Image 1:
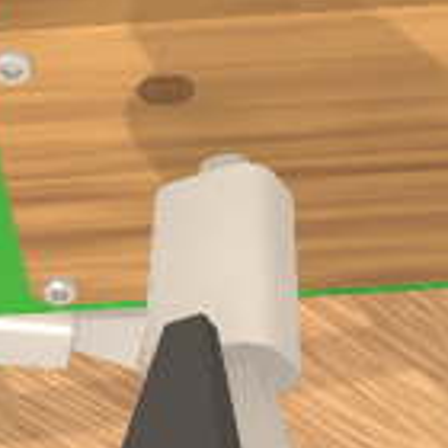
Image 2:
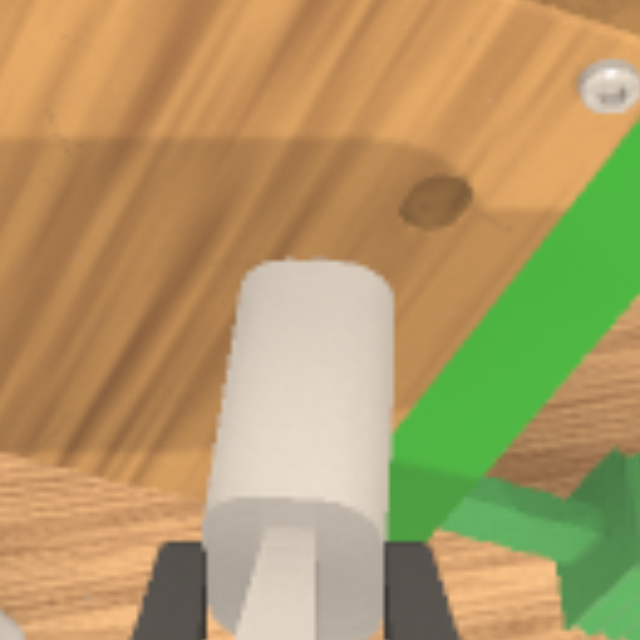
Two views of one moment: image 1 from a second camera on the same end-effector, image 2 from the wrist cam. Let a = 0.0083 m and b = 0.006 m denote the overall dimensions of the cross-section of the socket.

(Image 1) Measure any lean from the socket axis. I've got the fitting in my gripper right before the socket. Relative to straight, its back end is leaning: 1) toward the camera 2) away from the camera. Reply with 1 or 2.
2
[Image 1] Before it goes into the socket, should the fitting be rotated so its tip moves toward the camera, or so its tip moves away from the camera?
It should be rotated so its tip moves away from the camera.
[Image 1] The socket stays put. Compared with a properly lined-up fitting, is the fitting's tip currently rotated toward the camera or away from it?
The tip is rotated 7° toward the camera.
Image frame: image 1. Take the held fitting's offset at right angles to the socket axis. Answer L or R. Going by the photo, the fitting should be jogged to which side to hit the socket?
L
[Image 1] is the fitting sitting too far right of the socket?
yes
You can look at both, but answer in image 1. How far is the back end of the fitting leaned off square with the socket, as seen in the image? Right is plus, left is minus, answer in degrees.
-3°
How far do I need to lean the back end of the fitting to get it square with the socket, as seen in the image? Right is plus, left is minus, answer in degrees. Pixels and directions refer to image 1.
3°
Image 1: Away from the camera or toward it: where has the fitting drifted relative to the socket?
Away from it
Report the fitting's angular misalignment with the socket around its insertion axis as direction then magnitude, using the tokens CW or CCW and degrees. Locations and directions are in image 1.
CCW 25
